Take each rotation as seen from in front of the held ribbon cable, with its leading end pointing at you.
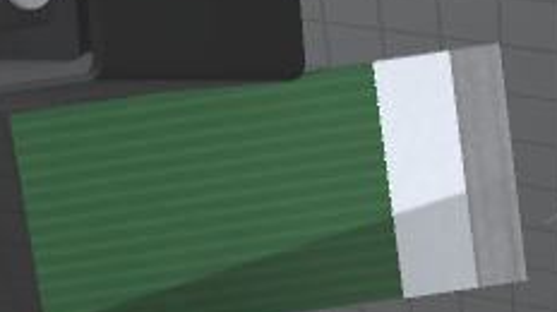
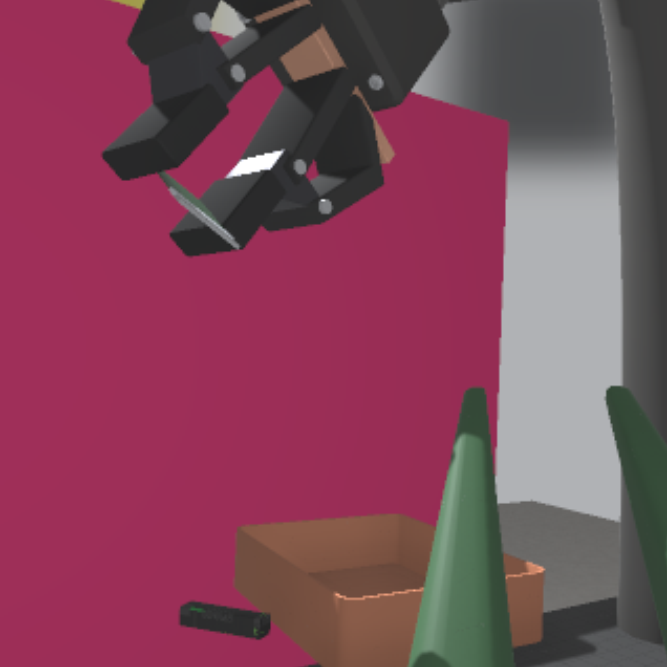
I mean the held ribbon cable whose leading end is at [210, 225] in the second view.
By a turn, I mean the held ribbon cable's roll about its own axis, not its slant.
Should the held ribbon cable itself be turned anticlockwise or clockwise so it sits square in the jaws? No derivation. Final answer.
Clockwise
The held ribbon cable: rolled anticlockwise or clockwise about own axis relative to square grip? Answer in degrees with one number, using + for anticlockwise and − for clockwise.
12.2
